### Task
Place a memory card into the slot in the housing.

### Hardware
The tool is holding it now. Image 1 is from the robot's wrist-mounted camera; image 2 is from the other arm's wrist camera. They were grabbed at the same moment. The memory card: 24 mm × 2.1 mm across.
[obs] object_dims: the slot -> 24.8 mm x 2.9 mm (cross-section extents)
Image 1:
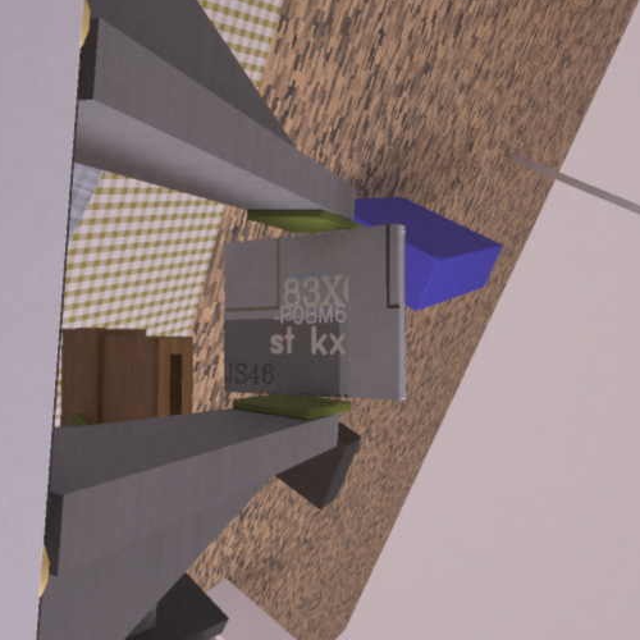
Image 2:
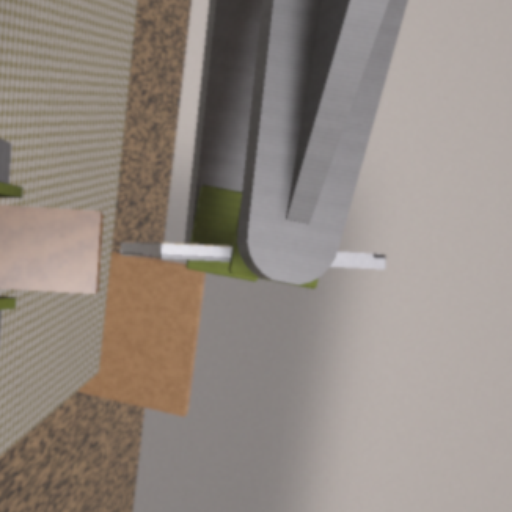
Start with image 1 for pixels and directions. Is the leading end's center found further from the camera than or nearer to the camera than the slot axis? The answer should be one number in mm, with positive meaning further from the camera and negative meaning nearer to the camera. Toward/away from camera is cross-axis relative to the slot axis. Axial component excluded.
-2
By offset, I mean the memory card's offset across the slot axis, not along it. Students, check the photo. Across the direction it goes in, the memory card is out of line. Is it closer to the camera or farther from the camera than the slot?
Closer
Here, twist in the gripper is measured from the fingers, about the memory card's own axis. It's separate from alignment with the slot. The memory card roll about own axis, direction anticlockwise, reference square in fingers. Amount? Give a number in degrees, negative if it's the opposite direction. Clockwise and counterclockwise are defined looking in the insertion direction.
0
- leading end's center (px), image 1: x=227, y=317
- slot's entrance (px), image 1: x=175, y=425
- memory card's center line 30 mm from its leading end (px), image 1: x=389, y=312
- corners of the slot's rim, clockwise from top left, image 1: x=170, y=354, x=182, y=353, x=180, y=496, x=168, y=500
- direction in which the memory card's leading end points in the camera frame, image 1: [-0.83, 0.03, 0.56]
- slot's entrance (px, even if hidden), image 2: x=77, y=251
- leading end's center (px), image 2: x=138, y=249
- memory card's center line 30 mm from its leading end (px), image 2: x=331, y=259
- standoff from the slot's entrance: 12 mm
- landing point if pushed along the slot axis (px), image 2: x=56, y=244
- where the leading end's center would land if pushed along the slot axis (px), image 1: x=173, y=318
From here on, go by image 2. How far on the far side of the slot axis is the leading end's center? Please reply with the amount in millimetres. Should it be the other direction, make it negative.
+18
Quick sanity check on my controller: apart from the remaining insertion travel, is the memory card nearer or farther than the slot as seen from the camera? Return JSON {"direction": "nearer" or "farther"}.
{"direction": "farther"}
